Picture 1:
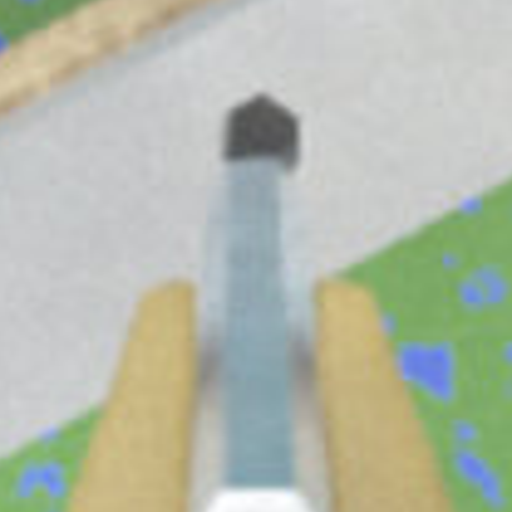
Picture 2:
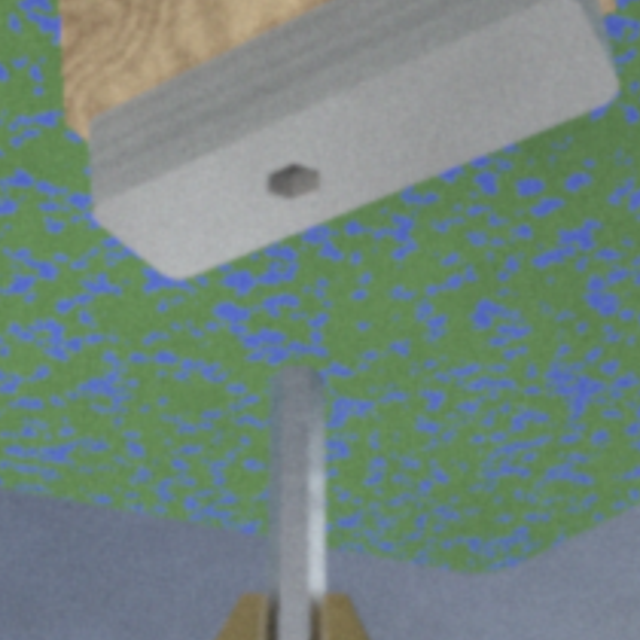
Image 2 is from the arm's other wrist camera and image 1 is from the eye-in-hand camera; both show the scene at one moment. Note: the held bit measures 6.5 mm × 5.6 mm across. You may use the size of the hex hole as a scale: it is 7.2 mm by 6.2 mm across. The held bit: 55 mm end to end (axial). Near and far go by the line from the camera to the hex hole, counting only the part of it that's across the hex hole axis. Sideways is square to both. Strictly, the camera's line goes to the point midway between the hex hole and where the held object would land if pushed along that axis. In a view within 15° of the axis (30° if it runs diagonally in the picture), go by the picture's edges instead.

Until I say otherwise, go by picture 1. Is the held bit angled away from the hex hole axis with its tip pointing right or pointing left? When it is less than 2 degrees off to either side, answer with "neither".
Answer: left
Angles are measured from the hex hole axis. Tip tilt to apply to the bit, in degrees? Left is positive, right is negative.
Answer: -5°
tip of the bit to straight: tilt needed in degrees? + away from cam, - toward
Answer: -4°
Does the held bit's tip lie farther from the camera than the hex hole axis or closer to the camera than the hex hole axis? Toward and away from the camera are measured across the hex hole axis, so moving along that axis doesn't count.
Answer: closer
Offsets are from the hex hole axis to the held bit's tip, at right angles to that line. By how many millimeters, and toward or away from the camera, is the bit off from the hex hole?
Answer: 3.5 mm toward the camera.
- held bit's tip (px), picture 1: (253, 203)
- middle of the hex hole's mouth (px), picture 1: (260, 141)
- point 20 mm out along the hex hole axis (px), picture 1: (231, 221)
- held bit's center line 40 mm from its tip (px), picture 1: (258, 431)
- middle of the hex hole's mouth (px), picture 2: (293, 183)
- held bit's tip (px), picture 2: (297, 374)
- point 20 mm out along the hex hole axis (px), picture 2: (310, 320)
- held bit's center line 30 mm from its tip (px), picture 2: (295, 610)
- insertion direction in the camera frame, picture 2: [-0.11, -0.93, 0.34]
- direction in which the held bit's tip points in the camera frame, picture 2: [0.00, -0.95, 0.32]
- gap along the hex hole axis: 25.6 mm
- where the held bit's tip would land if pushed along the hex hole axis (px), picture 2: (277, 199)
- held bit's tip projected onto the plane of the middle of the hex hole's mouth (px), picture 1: (287, 103)
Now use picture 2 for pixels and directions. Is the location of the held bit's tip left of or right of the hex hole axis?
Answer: left
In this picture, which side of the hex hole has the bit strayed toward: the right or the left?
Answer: It has strayed toward the left.
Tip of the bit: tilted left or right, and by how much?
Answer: Right by 6°
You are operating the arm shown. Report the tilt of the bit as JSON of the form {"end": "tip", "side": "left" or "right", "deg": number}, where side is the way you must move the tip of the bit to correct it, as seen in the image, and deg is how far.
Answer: {"end": "tip", "side": "left", "deg": 6}
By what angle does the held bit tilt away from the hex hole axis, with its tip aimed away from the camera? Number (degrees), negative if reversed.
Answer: -1
